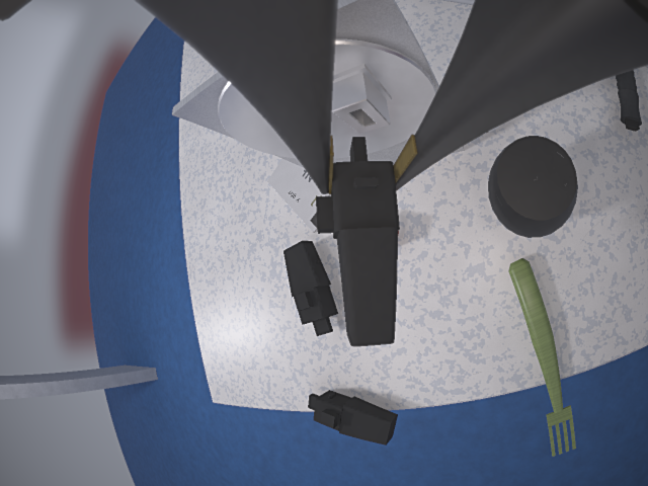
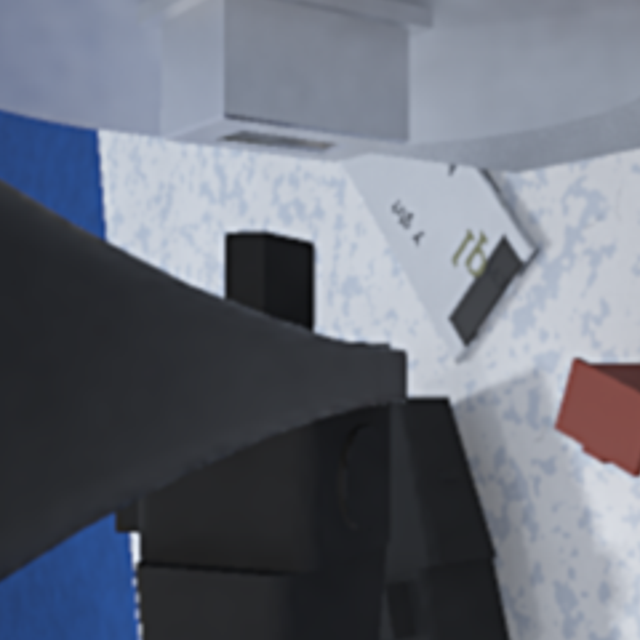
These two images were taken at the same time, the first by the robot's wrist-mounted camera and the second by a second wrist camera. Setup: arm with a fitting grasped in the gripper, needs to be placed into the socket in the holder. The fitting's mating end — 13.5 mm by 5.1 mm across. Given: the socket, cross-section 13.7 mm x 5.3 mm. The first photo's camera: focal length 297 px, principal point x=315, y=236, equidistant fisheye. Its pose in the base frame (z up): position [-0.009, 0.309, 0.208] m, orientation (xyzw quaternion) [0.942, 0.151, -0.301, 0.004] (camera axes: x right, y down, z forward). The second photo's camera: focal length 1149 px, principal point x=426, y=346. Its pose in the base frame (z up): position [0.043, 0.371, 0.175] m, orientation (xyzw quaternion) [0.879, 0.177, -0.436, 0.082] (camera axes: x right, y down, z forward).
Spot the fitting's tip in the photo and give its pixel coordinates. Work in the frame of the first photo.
x=357, y=143
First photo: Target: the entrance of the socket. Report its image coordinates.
x=362, y=118
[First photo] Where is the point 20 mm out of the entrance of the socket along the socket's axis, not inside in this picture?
x=367, y=163
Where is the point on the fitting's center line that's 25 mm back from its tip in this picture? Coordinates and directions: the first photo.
x=362, y=203
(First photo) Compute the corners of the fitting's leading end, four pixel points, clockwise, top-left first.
x=352, y=136, x=364, y=136, x=361, y=150, x=349, y=150
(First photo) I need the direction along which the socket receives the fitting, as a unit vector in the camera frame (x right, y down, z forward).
[-0.05, -0.99, 0.13]
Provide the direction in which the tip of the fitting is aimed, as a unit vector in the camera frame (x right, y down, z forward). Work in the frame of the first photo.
[-0.04, -0.99, 0.13]
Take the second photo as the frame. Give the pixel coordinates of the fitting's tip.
x=271, y=236
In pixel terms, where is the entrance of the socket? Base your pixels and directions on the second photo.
x=285, y=142
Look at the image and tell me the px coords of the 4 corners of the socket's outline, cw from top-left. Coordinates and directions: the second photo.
x=221, y=139, x=243, y=131, x=348, y=146, x=324, y=152
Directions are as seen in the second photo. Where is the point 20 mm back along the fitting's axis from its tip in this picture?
x=270, y=406
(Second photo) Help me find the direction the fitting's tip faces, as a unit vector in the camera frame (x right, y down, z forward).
[0.00, -1.00, 0.01]
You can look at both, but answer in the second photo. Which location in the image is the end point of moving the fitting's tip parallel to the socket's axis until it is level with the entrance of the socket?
x=271, y=148
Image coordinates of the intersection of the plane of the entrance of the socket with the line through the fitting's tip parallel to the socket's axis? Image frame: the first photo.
x=354, y=121
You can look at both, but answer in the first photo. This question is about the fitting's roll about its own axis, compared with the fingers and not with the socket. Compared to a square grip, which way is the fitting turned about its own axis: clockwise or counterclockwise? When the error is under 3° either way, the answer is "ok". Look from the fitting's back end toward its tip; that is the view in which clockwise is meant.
ok
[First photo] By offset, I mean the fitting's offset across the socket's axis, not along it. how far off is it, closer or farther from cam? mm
farther, 1.9 mm
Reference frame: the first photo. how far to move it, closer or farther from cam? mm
closer, 1.9 mm
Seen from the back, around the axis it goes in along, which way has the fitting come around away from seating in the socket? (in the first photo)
Clockwise
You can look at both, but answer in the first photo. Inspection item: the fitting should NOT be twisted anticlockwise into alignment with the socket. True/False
False
